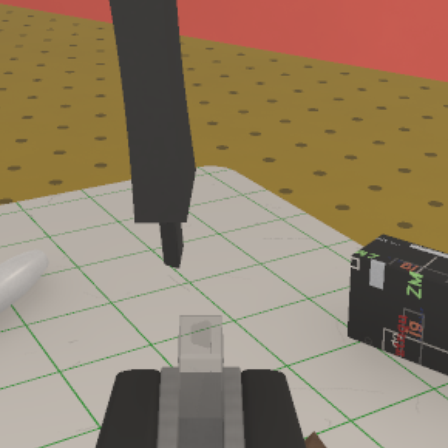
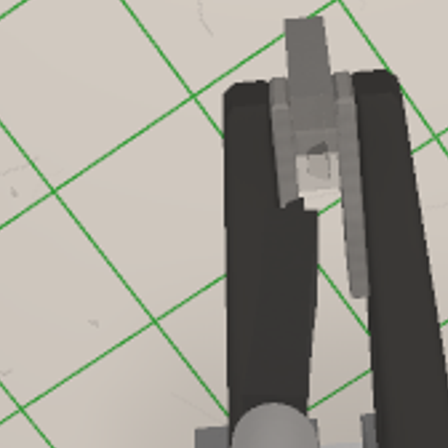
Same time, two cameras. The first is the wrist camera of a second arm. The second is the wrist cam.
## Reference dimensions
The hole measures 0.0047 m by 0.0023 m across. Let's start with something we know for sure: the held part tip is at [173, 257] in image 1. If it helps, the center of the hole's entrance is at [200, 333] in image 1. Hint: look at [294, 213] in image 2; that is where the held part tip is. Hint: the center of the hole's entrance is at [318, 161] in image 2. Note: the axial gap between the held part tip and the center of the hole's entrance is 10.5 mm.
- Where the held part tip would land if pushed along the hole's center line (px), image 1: [174, 335]
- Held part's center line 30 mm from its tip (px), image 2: [279, 393]

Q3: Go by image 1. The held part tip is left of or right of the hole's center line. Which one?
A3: Left
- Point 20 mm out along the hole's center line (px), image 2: [328, 258]
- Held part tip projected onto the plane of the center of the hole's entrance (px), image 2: [291, 165]

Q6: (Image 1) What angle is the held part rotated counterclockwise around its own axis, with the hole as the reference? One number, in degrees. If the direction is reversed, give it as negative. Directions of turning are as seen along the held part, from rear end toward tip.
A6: -5

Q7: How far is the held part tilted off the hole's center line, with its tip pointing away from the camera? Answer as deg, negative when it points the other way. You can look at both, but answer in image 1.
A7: 0
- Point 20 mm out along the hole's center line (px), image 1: [200, 178]

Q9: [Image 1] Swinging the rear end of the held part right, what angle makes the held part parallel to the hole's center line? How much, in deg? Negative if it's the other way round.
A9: 5

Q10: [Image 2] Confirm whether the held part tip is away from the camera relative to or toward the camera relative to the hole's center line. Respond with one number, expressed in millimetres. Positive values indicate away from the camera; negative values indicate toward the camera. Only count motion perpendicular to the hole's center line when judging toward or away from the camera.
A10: 0

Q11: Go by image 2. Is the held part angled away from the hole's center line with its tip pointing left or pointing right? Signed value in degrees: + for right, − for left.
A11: 5
